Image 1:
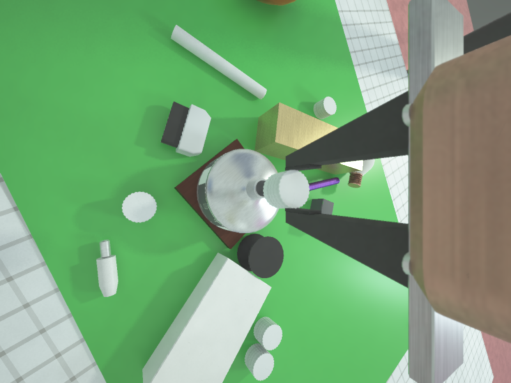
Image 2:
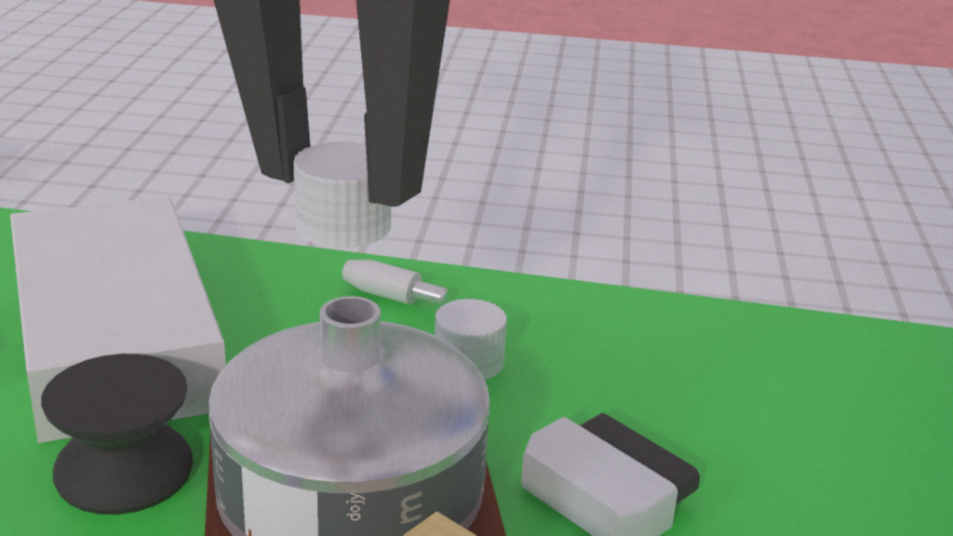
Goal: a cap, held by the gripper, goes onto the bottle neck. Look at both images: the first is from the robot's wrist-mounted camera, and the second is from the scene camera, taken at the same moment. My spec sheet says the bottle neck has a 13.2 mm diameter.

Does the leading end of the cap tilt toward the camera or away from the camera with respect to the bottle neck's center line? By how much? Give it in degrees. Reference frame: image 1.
0.0°
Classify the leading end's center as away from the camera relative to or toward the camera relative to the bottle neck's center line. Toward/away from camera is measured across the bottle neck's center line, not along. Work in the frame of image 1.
toward
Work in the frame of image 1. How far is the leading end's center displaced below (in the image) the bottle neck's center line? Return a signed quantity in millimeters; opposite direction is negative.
2.6
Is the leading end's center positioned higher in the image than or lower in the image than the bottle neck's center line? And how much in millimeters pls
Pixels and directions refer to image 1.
2.6 mm lower
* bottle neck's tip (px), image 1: (262, 188)
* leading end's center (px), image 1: (278, 190)
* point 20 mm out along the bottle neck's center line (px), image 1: (280, 185)
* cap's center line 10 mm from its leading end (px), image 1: (288, 189)
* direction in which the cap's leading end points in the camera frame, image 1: [-0.49, 0.07, 0.87]
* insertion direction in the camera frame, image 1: [-0.49, 0.07, 0.87]
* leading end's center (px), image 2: (343, 226)
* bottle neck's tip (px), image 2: (350, 310)
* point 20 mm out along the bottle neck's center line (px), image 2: (350, 228)
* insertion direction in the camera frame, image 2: [-0.05, 0.88, 0.48]
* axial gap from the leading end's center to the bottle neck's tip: 19.1 mm
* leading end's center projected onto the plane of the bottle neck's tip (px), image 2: (344, 304)
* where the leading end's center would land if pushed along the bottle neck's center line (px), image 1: (261, 192)
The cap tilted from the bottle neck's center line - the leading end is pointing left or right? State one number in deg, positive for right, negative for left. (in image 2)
0.0
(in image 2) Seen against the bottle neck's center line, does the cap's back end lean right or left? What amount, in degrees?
0.0°
